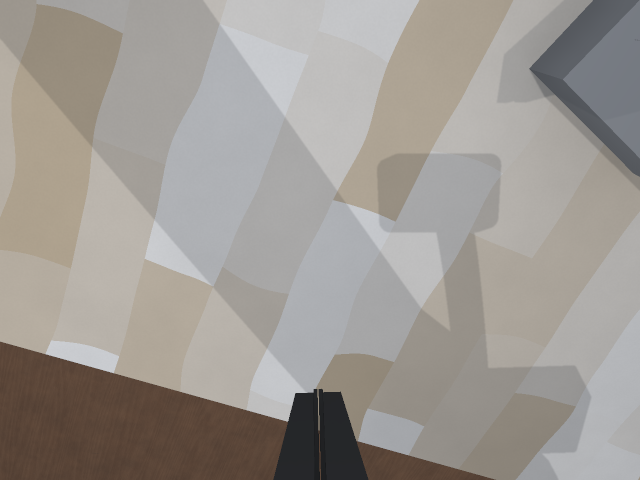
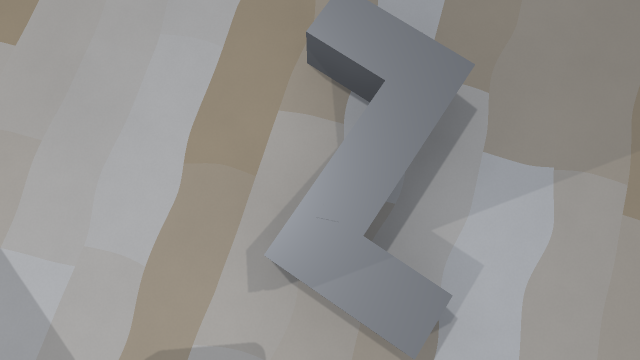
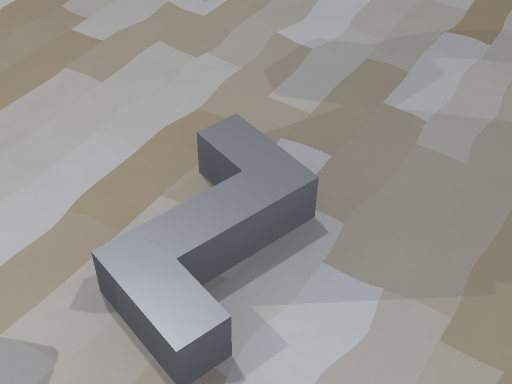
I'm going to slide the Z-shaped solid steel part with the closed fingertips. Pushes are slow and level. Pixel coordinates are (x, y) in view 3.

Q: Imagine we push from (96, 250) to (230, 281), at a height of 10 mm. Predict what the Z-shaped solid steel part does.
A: It slides, and turns counterclockwise by about 40° (seen from above).
